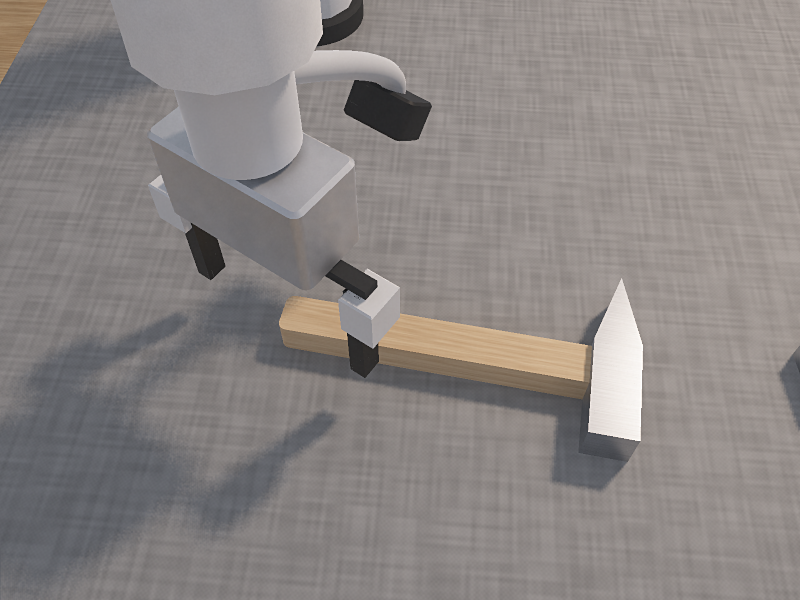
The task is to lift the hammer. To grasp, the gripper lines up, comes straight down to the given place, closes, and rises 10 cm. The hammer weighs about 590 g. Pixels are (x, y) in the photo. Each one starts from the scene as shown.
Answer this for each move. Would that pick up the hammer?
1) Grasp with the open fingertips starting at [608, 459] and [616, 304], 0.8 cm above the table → No.
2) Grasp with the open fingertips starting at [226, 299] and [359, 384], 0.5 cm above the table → No.
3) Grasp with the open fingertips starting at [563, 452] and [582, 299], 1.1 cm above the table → Yes.
